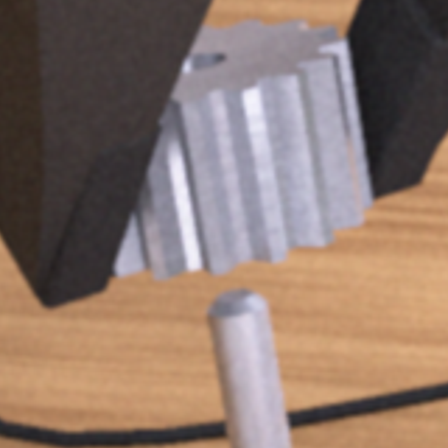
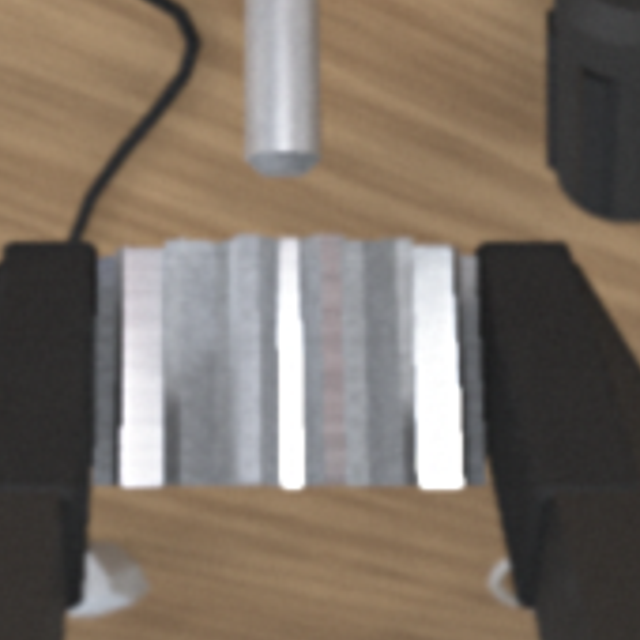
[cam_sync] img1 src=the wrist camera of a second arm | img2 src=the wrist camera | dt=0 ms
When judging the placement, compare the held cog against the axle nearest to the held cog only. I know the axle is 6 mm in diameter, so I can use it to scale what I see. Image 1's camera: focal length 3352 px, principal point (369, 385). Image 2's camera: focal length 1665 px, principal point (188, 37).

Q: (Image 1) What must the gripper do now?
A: It's lined up and straight, so guide it straight on.
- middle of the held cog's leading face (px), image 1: (223, 227)
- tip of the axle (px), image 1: (234, 295)
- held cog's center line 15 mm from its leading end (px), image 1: (197, 79)
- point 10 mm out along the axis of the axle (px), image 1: (218, 198)
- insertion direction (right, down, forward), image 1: [0.15, 0.93, 0.34]
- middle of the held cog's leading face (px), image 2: (284, 262)
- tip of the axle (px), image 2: (283, 173)
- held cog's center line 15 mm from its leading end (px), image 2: (287, 462)
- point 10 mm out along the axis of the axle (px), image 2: (285, 301)
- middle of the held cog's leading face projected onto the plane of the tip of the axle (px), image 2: (283, 173)
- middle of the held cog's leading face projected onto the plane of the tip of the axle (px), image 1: (234, 295)
